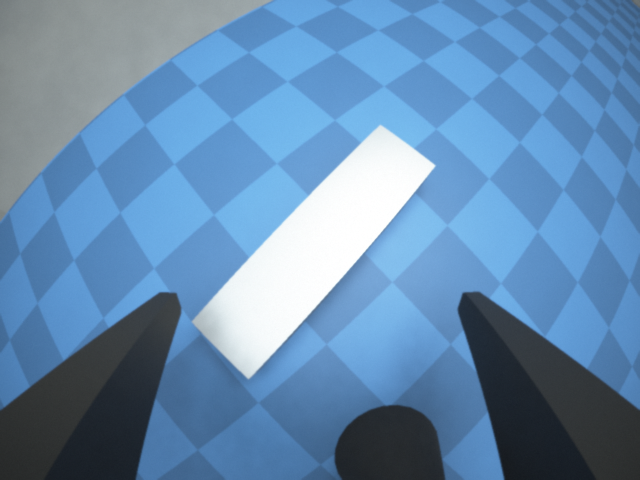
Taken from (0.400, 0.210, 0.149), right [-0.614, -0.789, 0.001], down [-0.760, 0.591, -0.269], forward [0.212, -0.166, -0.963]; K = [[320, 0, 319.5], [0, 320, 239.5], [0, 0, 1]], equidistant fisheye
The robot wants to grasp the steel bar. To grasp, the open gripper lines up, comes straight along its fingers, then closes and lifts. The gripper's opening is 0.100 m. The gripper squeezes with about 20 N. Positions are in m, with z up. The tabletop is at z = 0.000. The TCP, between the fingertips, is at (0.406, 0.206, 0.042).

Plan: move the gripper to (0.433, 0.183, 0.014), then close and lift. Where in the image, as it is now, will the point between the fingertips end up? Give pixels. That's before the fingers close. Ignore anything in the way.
(324, 229)

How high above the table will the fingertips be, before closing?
0.014 m

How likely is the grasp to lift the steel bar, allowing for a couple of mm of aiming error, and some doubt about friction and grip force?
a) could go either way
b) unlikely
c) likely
b

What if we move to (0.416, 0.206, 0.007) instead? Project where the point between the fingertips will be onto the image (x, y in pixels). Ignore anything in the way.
(305, 293)
